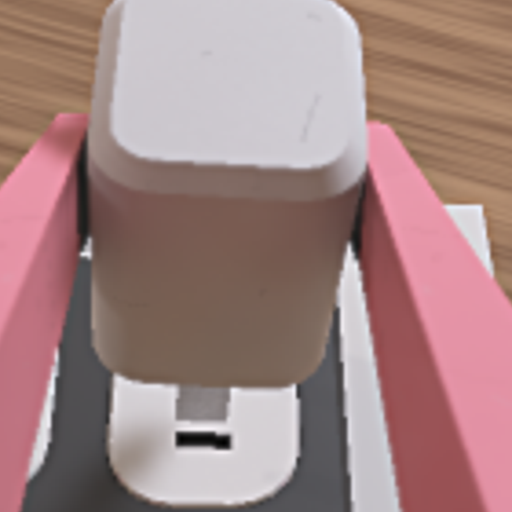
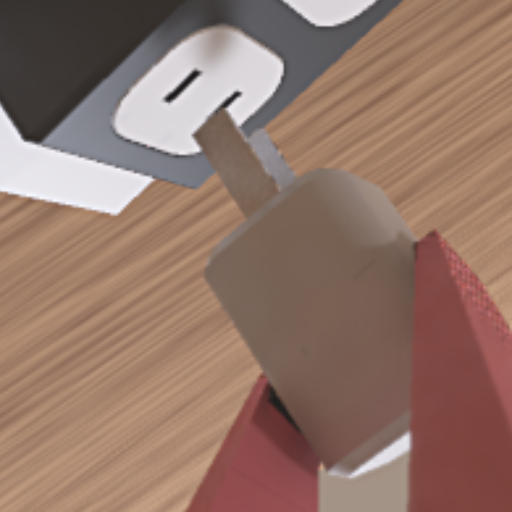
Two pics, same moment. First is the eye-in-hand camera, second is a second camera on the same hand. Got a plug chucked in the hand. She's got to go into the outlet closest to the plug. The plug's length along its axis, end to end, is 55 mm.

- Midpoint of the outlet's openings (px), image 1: [204, 396]
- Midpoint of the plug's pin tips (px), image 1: [202, 372]
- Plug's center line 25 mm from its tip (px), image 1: [214, 254]
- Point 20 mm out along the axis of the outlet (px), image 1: [207, 310]
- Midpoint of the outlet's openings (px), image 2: [204, 96]
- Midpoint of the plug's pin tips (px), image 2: [228, 130]
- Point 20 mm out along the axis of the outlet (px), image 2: [274, 193]
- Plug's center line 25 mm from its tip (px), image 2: [315, 259]
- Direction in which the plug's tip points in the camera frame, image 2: [-0.55, -0.80, 0.22]
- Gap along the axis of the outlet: 0.0076 m
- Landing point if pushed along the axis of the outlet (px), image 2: [202, 93]
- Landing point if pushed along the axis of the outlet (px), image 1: [201, 403]

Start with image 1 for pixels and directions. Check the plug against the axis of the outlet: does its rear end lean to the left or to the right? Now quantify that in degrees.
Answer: 2° right

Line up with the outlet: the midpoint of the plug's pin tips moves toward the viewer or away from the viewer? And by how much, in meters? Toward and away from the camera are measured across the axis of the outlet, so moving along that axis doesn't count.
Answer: 0.0011 m away

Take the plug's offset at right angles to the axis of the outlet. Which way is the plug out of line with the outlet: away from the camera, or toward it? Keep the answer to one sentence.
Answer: It is out of line toward the camera.

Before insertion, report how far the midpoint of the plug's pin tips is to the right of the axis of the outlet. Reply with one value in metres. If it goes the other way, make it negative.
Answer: -0.0003
